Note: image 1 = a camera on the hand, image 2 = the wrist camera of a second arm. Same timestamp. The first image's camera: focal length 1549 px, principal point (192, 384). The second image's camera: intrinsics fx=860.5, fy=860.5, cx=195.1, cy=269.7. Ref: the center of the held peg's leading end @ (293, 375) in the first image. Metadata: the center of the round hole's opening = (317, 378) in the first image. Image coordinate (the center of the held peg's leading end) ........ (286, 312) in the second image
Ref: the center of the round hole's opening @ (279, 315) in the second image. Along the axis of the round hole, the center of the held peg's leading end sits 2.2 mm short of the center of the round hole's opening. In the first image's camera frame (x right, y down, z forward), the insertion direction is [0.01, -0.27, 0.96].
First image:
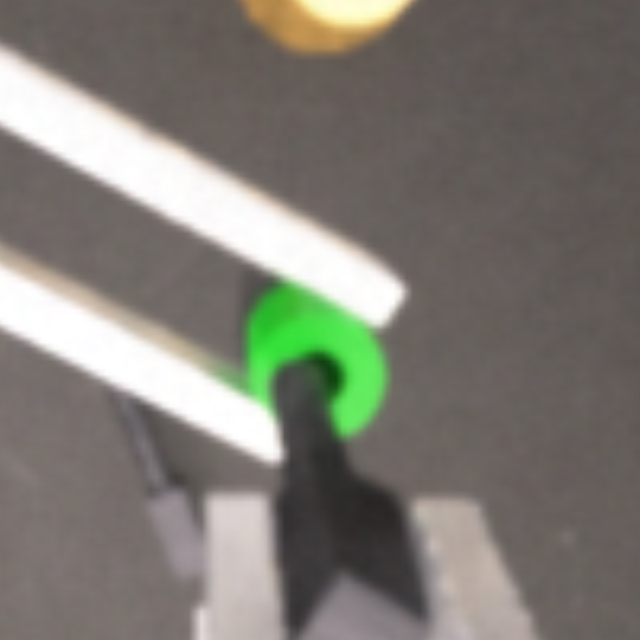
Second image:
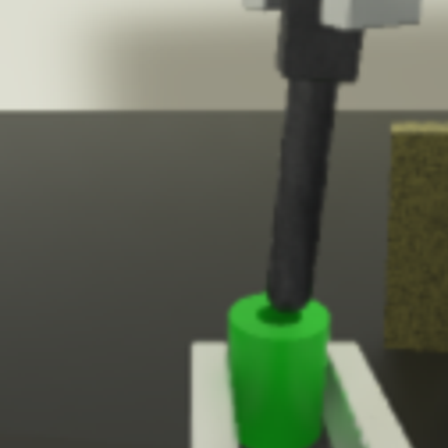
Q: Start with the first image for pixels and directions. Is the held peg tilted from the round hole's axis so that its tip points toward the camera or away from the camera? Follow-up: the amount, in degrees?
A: toward, 7°

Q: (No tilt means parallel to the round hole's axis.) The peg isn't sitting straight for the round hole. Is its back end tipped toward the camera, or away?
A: Away

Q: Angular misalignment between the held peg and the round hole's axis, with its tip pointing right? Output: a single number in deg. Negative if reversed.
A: -1

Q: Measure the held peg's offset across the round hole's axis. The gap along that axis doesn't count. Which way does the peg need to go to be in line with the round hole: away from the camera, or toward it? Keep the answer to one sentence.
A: It needs to go away from the camera.

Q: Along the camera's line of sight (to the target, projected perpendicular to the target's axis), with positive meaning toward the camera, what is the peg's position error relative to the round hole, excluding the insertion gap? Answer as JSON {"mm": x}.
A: {"mm": 1.7}

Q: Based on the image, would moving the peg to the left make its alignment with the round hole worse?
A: Yes

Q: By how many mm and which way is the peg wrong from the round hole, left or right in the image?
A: 2.9 mm left
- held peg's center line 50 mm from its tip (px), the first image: (339, 570)
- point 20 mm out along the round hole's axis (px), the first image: (329, 425)
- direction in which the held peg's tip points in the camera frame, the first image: [-0.03, -0.37, 0.93]
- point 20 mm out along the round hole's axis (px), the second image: (284, 200)
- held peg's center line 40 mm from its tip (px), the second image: (316, 57)
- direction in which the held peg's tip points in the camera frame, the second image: [-0.07, 0.94, 0.33]
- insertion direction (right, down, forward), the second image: [0.00, 0.91, 0.42]
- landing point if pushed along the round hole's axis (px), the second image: (285, 324)
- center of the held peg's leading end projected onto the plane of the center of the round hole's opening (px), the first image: (292, 371)

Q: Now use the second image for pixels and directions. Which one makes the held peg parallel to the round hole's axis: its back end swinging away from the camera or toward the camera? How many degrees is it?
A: toward, 5°
